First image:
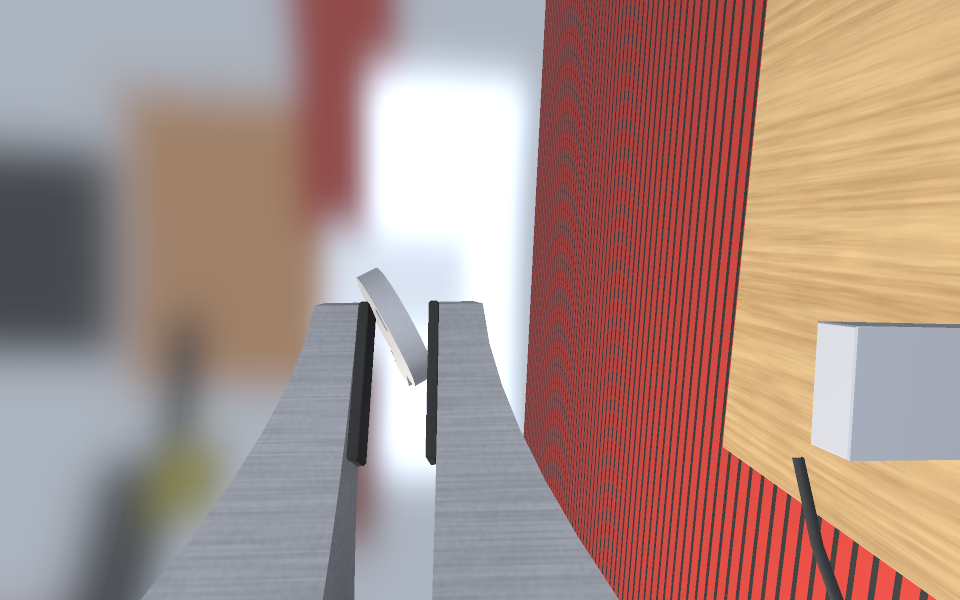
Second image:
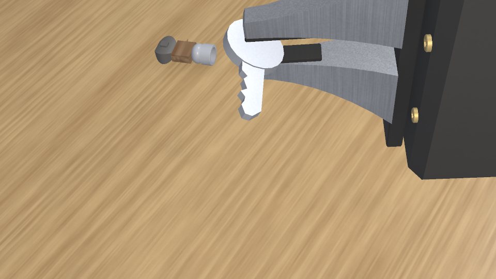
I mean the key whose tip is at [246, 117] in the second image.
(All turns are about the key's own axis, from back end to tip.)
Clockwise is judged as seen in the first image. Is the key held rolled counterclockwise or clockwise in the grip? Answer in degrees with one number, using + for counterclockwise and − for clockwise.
30
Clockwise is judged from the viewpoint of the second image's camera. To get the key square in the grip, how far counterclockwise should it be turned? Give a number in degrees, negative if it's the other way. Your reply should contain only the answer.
30
